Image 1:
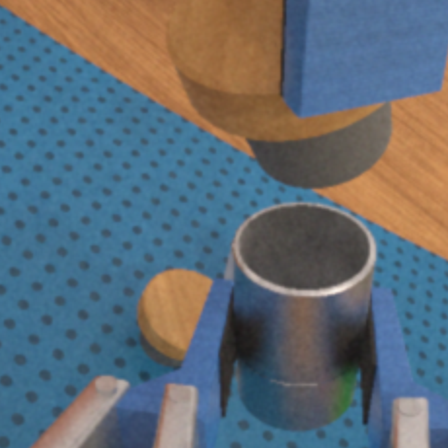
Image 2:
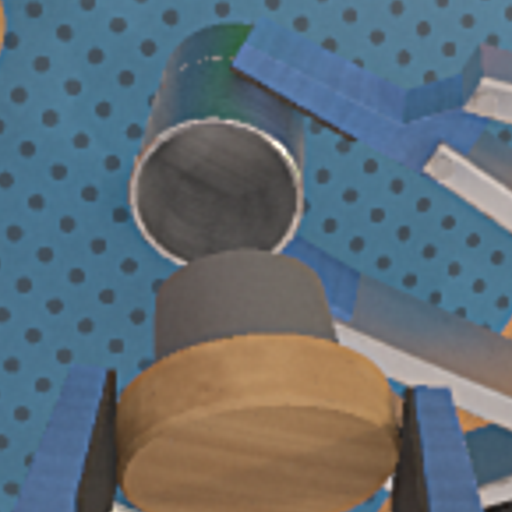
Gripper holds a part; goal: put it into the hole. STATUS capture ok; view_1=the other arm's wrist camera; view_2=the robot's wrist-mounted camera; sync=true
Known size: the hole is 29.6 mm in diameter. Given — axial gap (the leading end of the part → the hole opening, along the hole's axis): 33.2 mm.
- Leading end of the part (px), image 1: [321, 132]
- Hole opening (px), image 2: [215, 199]
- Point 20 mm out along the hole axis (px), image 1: [308, 171]
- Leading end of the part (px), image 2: [239, 303]
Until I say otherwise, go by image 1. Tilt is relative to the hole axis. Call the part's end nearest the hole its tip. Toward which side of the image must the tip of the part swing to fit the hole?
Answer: Left
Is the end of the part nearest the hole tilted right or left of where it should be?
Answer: right
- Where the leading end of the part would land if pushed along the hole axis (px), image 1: [312, 262]
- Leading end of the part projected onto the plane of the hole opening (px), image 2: [249, 205]
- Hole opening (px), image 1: [304, 244]
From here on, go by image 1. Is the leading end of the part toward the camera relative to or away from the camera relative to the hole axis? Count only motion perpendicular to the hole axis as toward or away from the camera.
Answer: Toward
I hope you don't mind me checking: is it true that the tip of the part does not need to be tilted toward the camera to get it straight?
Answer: No
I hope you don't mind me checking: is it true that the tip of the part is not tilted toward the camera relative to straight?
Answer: Yes
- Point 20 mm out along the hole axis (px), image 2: [207, 254]
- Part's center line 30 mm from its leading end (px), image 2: [260, 467]
